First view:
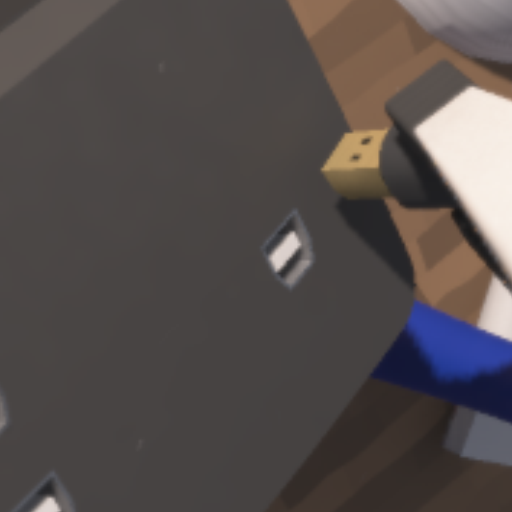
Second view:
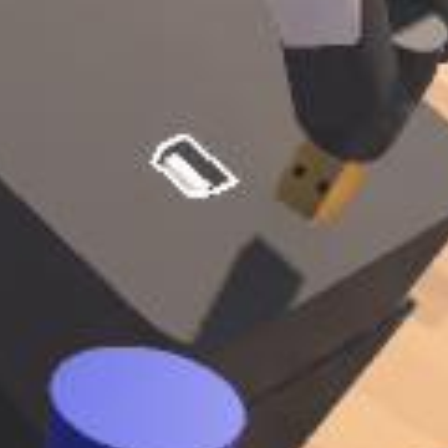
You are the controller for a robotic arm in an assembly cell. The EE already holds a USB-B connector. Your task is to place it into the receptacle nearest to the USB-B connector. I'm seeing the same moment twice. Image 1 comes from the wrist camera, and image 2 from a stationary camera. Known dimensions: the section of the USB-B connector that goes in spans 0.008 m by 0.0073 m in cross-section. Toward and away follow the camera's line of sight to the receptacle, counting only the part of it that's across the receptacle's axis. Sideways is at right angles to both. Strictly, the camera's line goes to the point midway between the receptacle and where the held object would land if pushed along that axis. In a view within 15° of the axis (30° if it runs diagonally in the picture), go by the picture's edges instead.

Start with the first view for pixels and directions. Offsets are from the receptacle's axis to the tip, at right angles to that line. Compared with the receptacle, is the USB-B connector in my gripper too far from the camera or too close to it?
It's too far from the camera.
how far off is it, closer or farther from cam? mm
farther, 8.1 mm
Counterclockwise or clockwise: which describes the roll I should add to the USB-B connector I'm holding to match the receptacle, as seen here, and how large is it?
Clockwise, 9°.
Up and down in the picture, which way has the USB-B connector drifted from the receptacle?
Up
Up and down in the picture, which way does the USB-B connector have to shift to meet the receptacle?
Down
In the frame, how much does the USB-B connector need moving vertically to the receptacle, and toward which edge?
11.8 mm, toward the bottom edge
